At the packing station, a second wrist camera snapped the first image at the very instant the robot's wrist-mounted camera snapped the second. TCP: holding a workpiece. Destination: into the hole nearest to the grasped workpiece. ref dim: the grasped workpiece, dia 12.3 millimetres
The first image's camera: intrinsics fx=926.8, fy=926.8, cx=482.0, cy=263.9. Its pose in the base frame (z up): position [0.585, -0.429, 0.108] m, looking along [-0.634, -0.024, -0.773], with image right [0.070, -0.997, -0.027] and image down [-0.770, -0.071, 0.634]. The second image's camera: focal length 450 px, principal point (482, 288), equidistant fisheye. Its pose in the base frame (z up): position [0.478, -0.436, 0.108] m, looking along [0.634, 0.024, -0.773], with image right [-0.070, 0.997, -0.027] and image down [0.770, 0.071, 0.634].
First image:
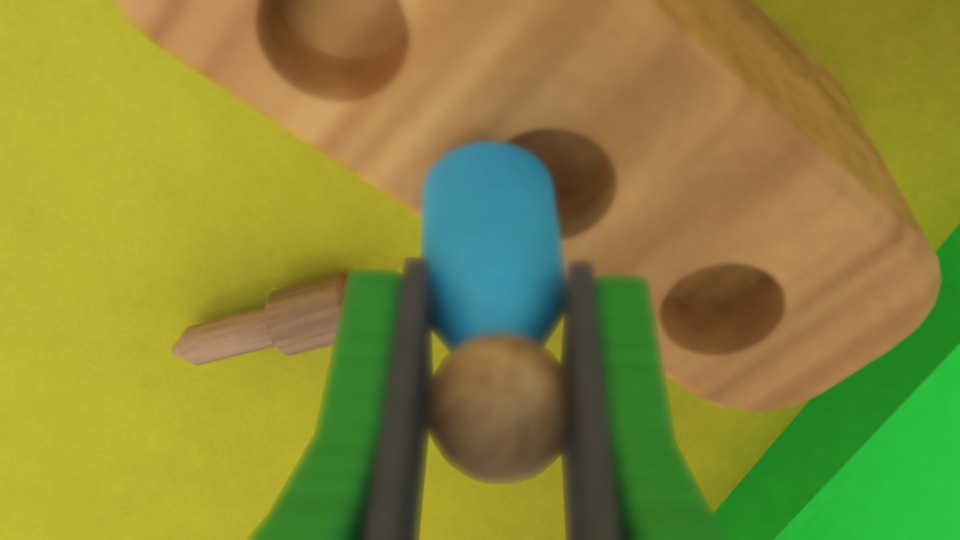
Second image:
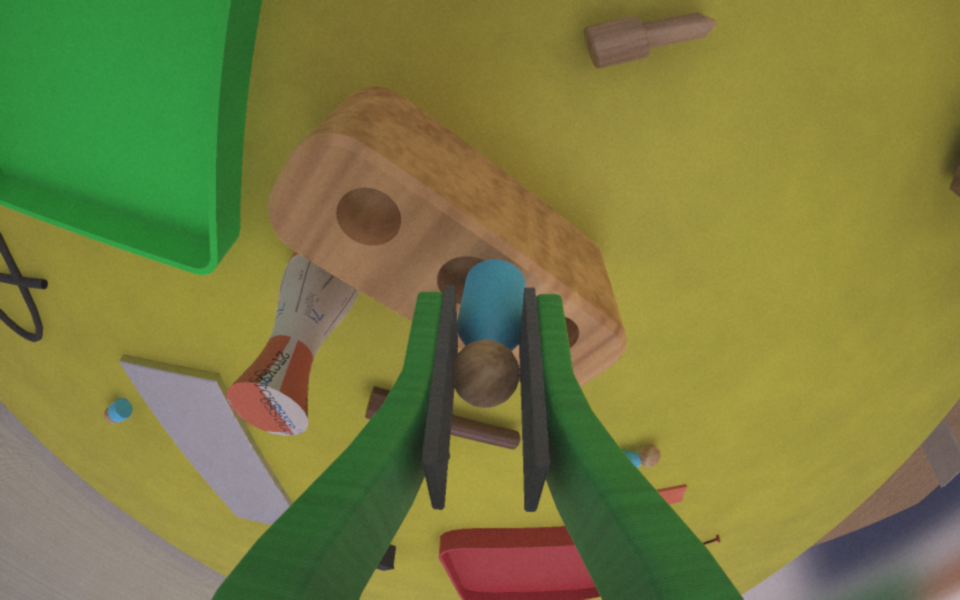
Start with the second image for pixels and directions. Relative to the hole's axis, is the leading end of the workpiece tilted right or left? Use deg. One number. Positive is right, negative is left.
4

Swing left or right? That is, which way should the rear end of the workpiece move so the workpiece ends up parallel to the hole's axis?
Right

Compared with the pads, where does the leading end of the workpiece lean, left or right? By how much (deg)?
Right, 4 deg

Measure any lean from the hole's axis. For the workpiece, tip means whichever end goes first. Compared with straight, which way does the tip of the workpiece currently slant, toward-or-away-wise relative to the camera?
Away from the camera

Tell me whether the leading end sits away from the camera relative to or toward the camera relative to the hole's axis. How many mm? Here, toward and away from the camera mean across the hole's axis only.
Toward, 0.4 mm

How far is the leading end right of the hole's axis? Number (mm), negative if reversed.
5.7

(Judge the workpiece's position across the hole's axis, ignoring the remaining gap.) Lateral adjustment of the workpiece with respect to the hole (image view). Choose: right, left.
Left

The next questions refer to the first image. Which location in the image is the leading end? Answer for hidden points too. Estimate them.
(487, 192)

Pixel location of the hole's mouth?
(548, 187)

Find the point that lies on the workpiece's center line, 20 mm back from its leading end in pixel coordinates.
(497, 353)

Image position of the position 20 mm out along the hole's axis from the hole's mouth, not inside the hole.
(555, 334)

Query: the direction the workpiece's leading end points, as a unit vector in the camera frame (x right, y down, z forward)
[-0.04, -0.69, 0.73]

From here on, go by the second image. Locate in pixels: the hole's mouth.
(467, 281)

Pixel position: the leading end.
(495, 283)

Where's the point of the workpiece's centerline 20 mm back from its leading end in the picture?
(488, 350)

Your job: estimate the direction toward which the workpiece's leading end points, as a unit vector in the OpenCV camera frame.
[0.09, -0.58, 0.81]

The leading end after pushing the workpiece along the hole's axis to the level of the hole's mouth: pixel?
(495, 281)

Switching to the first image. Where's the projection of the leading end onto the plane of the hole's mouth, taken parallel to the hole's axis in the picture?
(487, 188)

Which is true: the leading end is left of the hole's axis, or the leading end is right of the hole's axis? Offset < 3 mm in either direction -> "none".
Left
